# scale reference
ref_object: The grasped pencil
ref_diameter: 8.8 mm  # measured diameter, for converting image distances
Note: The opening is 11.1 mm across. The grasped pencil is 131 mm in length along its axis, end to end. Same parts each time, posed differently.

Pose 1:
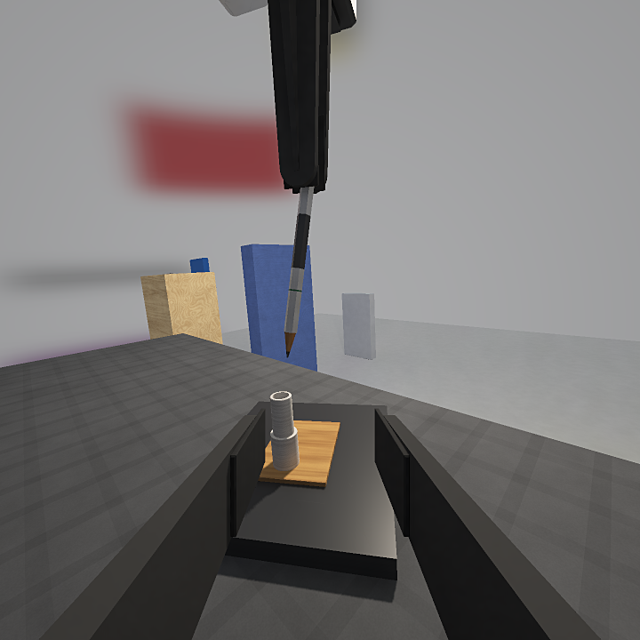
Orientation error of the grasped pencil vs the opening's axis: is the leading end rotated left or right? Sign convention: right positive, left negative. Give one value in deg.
-11
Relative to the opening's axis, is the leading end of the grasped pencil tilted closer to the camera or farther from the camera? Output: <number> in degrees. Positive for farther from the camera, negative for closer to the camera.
-5
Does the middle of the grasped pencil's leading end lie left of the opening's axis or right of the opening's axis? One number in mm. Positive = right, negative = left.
+6
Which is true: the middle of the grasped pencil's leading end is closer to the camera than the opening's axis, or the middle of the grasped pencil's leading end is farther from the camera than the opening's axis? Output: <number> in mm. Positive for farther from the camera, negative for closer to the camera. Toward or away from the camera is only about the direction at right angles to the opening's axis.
-3
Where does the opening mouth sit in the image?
[280, 395]
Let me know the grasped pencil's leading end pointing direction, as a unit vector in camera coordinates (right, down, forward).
[-0.12, 0.99, 0.05]

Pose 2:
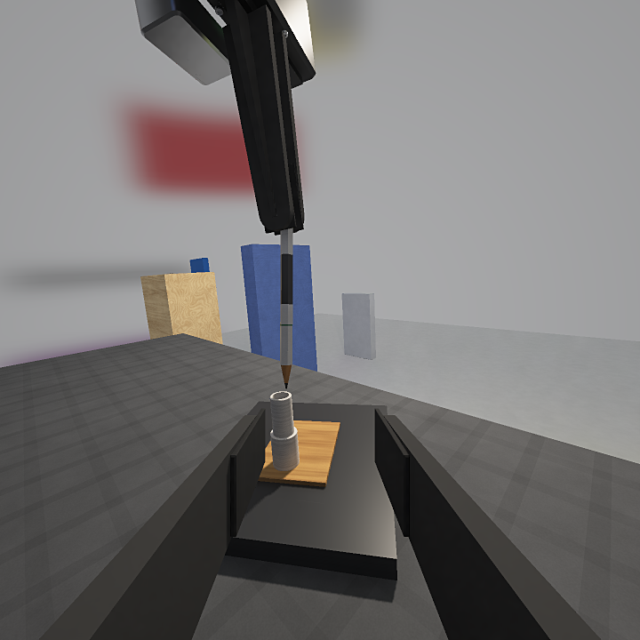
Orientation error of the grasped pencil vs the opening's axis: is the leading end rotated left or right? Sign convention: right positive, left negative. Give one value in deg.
-5
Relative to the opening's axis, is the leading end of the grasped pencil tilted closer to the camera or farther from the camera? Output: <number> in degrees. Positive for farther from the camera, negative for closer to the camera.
-9
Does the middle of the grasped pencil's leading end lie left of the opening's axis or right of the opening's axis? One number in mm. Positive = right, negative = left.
+4
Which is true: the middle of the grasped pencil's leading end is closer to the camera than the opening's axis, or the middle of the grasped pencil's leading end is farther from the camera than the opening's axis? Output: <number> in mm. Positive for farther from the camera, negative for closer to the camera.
+3
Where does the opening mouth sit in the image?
[280, 395]
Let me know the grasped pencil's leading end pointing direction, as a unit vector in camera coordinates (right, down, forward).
[0.00, 1.00, 0.00]

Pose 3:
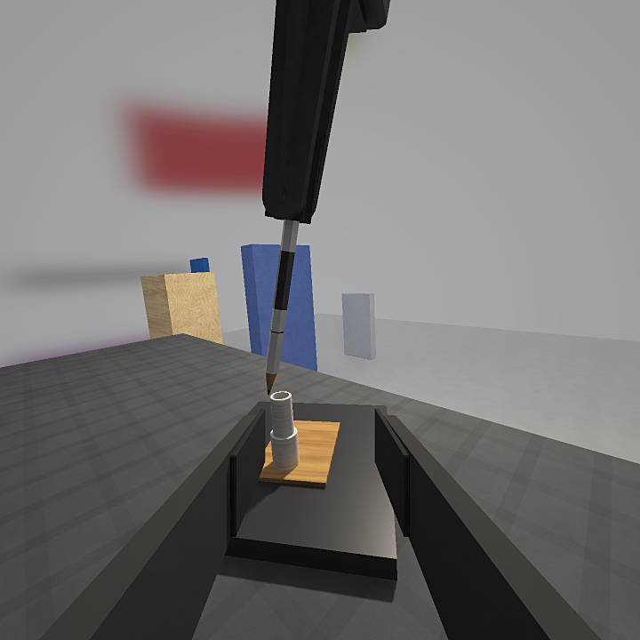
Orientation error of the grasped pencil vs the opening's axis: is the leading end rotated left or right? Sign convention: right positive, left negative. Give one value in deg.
-12
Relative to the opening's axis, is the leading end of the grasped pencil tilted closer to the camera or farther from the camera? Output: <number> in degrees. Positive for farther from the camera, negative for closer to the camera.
+7
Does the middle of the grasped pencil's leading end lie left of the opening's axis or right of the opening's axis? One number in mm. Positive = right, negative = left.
-8
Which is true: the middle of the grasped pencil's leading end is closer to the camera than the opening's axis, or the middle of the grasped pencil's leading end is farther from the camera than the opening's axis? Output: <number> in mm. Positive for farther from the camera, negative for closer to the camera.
-7
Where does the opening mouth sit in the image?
[280, 395]
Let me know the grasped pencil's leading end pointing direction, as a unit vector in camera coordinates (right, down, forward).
[-0.16, 0.96, 0.25]

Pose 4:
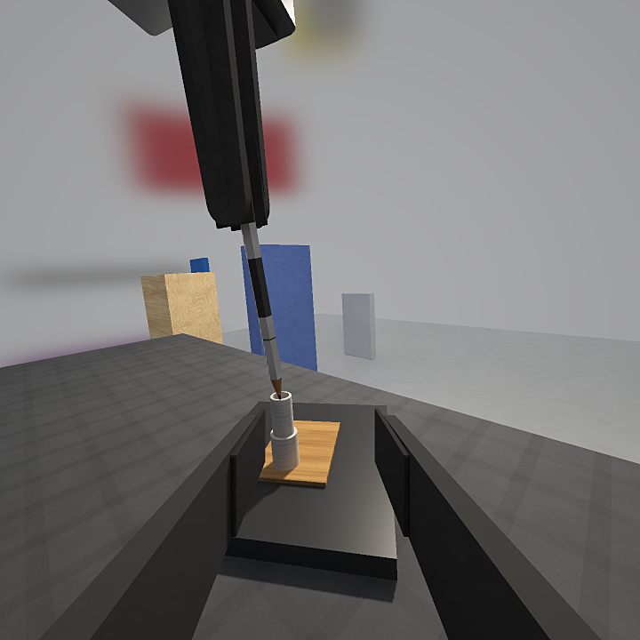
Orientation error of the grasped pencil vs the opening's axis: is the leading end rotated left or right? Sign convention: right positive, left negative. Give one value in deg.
+5
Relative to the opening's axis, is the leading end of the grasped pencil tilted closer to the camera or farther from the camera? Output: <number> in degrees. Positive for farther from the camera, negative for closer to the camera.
+8
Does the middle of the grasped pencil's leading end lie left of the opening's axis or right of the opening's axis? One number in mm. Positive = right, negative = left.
-1
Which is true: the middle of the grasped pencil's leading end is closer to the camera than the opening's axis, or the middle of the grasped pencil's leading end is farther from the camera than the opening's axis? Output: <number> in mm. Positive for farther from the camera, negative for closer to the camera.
-7
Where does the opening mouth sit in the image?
[280, 395]
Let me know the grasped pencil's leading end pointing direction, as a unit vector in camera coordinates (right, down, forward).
[0.12, 0.94, 0.31]

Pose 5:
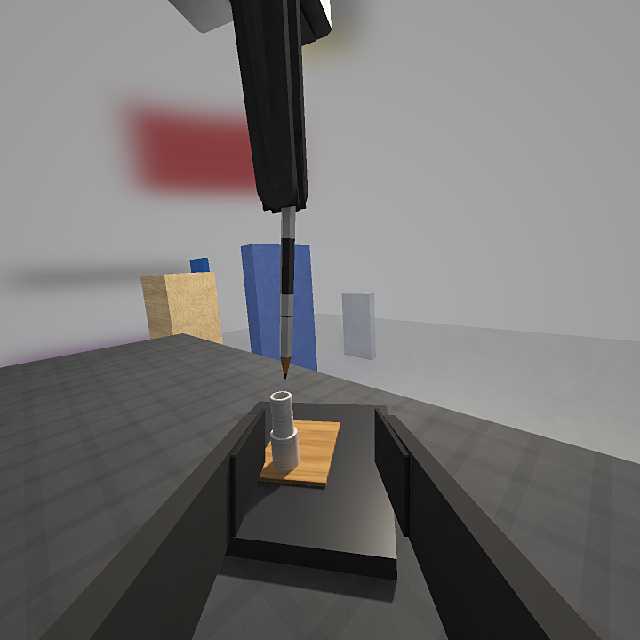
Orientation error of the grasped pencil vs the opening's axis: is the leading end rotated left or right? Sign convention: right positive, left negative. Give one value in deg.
-5
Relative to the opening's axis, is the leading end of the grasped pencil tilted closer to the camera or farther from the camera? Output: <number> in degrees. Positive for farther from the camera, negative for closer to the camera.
+4
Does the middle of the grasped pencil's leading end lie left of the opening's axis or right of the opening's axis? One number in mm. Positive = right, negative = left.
+4
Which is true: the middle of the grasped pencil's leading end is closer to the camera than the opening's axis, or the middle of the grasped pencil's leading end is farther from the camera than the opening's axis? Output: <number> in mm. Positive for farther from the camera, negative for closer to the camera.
+2
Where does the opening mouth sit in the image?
[280, 395]
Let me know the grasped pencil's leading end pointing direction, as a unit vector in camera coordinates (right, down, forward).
[-0.04, 0.98, 0.22]

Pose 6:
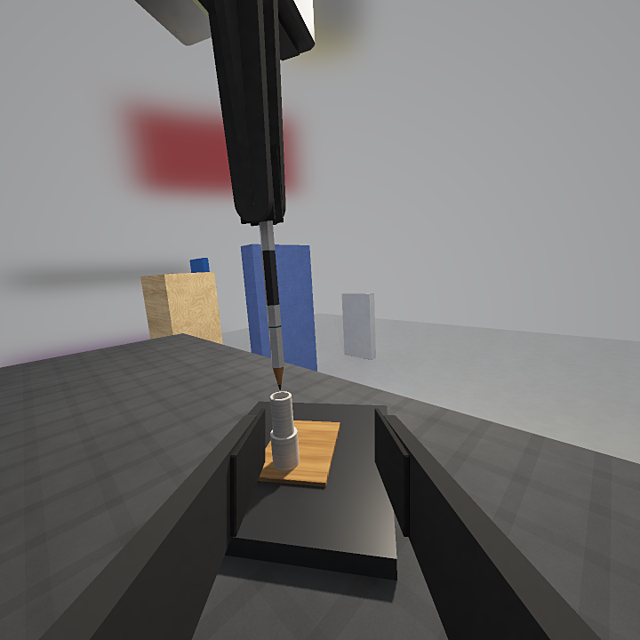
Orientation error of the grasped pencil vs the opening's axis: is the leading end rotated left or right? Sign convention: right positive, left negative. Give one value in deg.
0
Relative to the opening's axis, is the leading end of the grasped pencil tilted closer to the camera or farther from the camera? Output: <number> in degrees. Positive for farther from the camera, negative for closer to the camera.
0
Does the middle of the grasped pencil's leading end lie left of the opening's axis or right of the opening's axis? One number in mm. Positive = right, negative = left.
0
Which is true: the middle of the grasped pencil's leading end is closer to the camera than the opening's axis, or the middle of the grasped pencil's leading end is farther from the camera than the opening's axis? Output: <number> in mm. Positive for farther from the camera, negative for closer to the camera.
0
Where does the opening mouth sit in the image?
[280, 395]
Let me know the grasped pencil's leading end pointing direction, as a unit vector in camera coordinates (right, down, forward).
[0.06, 0.98, 0.17]
